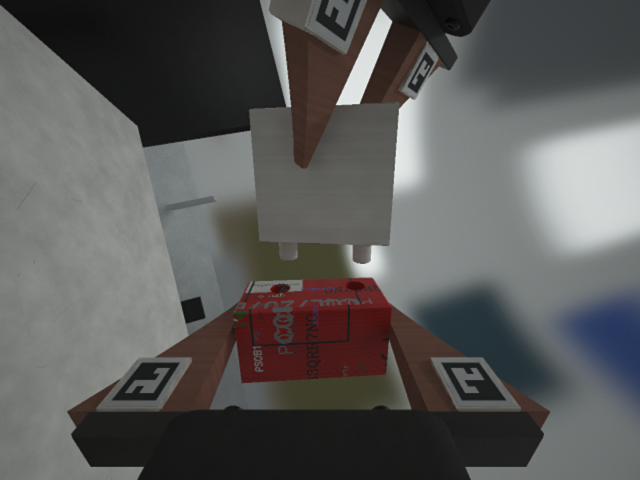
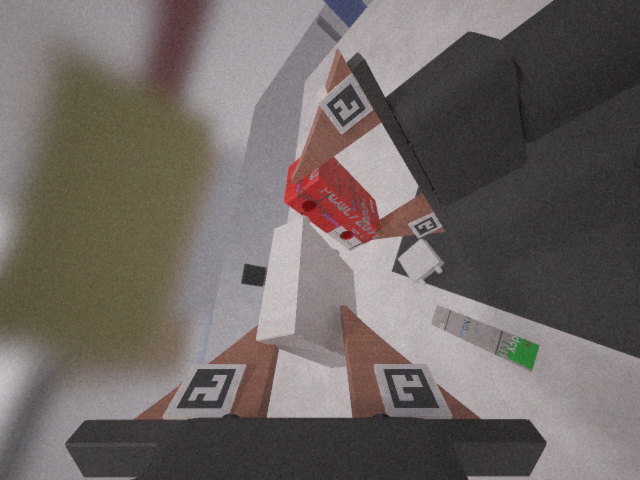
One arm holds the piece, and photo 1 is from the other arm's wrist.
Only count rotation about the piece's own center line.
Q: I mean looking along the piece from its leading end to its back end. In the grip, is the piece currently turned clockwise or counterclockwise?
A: Clockwise
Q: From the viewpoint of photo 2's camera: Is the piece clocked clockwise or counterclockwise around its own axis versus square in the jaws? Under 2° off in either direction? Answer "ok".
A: Counterclockwise
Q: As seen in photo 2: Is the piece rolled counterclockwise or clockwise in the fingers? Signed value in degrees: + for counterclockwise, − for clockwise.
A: 31
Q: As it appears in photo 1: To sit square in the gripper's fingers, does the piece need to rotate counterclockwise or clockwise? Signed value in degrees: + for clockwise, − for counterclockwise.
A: 31
